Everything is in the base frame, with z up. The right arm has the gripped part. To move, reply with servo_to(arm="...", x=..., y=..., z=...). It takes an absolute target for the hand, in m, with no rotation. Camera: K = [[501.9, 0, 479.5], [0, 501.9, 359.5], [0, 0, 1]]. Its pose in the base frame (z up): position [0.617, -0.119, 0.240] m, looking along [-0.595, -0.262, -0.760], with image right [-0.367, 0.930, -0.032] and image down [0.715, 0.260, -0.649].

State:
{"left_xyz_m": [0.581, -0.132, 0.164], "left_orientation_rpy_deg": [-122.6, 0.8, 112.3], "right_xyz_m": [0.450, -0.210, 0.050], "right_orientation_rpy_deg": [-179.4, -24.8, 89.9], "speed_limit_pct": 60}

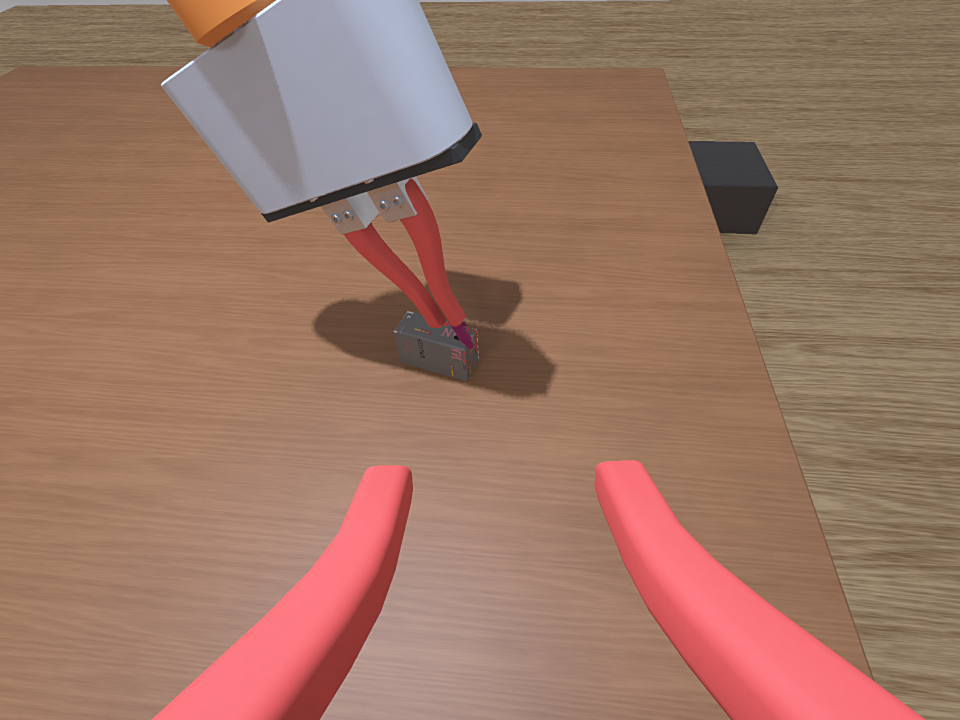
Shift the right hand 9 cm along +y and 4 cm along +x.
servo_to(arm="right", x=0.490, y=-0.120, z=0.050)
